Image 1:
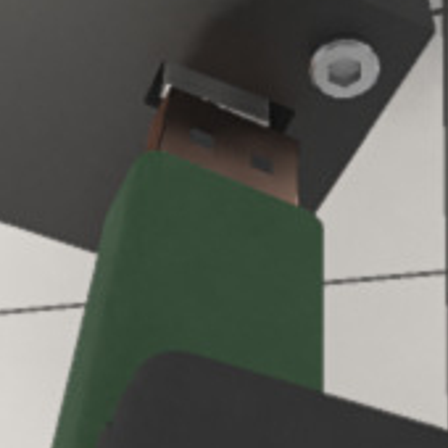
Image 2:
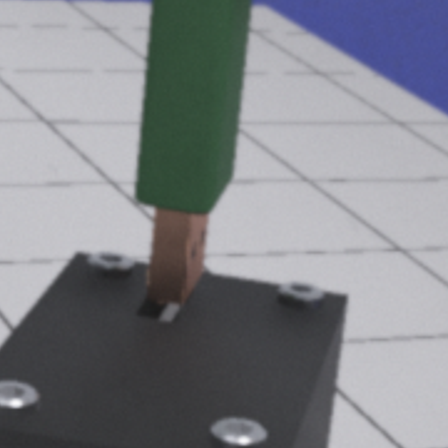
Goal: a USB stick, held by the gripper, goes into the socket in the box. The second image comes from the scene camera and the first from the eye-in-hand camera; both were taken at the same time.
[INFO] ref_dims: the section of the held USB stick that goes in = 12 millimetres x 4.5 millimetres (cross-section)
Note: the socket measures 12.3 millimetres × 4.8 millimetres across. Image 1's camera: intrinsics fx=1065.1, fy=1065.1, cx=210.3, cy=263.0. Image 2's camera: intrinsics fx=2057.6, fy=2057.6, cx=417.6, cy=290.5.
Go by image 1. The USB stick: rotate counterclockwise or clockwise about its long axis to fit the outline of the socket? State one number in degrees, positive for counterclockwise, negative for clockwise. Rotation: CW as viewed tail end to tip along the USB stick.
1

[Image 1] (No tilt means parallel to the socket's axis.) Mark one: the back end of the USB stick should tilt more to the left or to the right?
right

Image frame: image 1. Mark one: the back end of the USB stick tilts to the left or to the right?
left
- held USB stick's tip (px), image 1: (225, 131)
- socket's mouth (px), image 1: (219, 107)
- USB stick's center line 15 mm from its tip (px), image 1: (211, 247)
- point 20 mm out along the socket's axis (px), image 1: (212, 267)
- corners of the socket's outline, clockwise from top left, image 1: (163, 59), (297, 111), (272, 152), (142, 103)
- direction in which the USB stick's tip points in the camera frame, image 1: [0.08, -0.67, 0.74]
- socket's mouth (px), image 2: (165, 301)
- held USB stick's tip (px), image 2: (175, 285)
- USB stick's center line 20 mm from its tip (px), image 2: (190, 126)
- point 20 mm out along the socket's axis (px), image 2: (182, 140)
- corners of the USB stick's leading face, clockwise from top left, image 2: (167, 264), (204, 270), (182, 306), (145, 300)
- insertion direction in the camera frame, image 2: [-0.14, 0.94, 0.33]
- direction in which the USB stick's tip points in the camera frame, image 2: [-0.13, 0.92, 0.37]
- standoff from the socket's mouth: 1.9 mm
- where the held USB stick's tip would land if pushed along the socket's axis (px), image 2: (173, 300)
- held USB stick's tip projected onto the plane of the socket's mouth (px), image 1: (225, 118)

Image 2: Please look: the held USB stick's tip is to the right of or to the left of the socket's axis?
right

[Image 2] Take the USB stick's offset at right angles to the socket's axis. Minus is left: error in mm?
1.0 mm

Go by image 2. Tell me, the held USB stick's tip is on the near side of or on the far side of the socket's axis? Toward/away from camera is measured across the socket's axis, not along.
far side

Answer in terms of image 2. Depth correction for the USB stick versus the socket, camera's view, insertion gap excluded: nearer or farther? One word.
nearer
